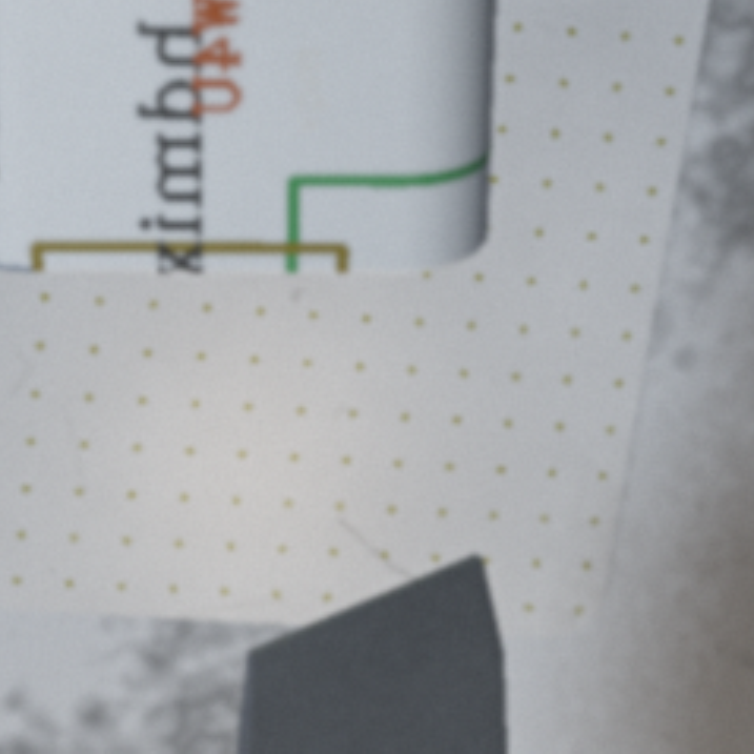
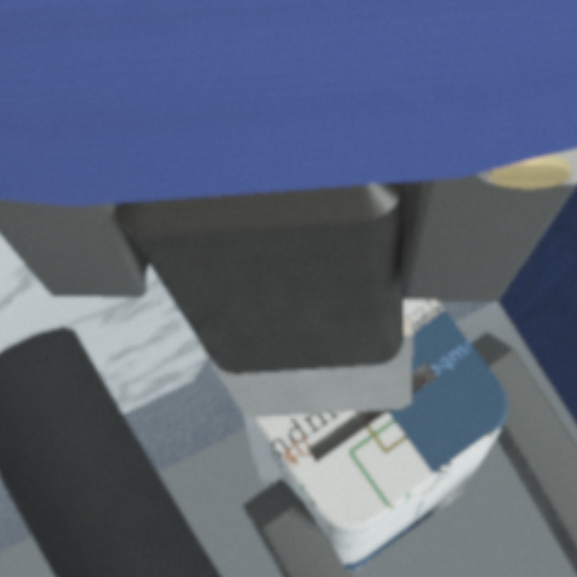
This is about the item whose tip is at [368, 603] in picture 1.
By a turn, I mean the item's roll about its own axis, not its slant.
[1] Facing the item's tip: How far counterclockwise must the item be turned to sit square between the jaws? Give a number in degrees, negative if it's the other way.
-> 4
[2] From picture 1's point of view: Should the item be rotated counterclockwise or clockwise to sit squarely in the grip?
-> counterclockwise
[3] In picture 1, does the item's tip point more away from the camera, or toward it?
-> toward
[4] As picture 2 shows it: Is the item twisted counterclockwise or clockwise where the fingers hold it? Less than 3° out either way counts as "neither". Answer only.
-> counterclockwise
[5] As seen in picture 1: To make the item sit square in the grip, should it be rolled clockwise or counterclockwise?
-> counterclockwise
